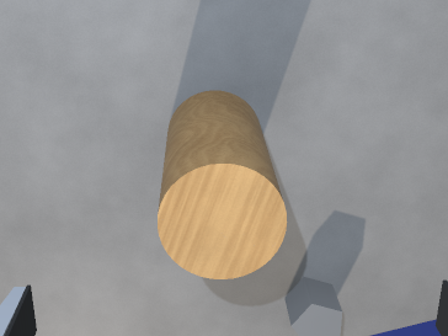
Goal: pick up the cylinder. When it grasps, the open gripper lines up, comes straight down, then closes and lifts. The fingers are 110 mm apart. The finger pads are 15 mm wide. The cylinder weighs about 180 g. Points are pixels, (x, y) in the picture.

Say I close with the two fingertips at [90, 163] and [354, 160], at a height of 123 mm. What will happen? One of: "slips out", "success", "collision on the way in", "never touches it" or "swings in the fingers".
never touches it
